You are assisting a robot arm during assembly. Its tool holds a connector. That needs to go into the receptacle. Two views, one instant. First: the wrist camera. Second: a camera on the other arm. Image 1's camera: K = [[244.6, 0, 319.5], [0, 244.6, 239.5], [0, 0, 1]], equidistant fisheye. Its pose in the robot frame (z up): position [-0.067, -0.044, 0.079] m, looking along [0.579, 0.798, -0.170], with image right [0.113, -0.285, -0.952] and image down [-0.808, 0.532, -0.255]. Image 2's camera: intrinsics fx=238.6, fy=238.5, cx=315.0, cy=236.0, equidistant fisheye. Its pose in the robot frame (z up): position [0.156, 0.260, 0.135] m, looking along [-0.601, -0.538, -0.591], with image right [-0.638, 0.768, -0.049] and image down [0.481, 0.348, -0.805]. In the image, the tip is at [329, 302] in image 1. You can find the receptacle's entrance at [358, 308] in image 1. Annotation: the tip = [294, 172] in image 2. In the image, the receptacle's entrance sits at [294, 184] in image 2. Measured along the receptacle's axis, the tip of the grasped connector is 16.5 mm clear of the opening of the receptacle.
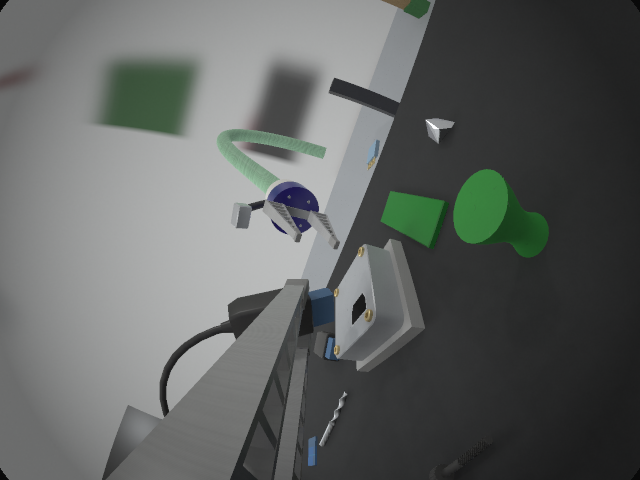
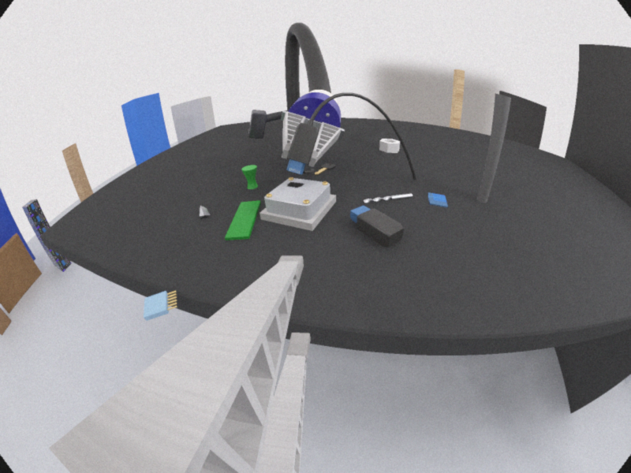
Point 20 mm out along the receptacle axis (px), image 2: [293, 168]
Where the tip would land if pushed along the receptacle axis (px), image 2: [295, 185]
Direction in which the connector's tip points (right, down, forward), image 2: [-0.31, 0.90, 0.32]
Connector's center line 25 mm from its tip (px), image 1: [286, 313]

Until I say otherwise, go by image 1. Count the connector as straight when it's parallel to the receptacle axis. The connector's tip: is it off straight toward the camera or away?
Away, by 5°.

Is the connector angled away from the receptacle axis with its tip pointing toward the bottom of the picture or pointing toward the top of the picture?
Up

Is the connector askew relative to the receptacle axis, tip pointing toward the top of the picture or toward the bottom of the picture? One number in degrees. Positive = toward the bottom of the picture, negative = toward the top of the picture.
-26

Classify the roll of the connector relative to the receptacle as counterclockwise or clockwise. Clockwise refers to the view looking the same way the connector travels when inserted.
Counterclockwise
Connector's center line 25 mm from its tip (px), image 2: [301, 150]

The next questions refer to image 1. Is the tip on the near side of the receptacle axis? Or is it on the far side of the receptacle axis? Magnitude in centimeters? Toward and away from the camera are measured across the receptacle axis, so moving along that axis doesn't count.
0.24 cm to the far side
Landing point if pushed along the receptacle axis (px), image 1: [356, 307]
